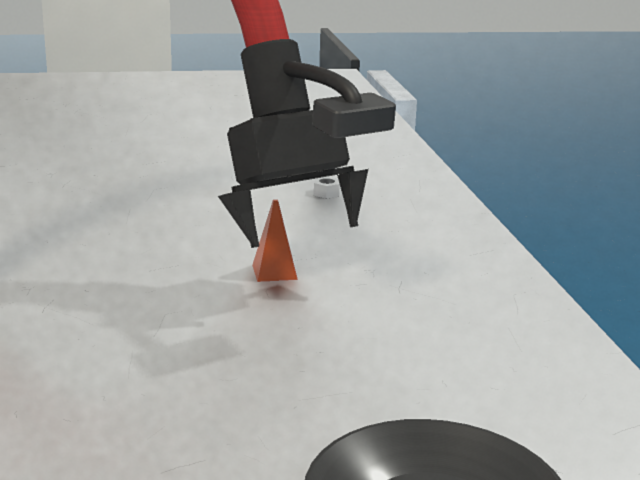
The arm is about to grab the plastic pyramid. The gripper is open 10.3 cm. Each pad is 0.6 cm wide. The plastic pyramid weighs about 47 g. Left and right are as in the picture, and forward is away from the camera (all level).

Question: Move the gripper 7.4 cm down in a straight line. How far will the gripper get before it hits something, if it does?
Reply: About 6.9 cm
